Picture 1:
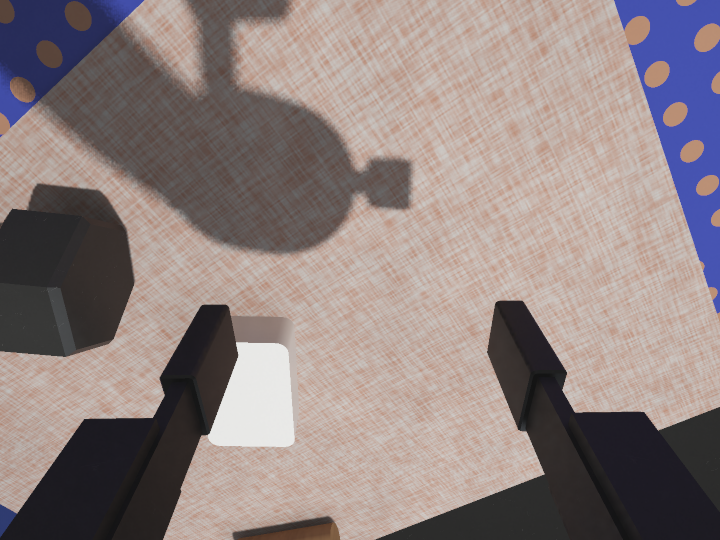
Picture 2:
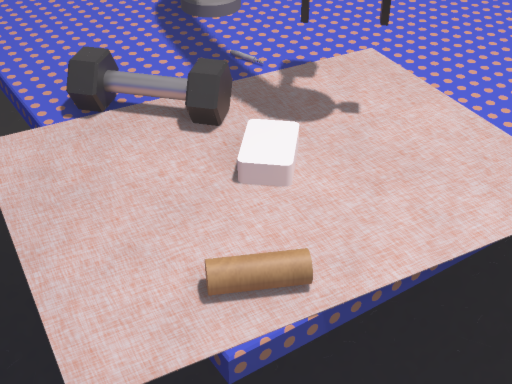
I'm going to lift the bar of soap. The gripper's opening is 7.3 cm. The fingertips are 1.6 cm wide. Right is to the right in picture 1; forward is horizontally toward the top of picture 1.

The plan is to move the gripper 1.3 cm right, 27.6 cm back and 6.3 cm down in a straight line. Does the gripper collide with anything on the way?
No.
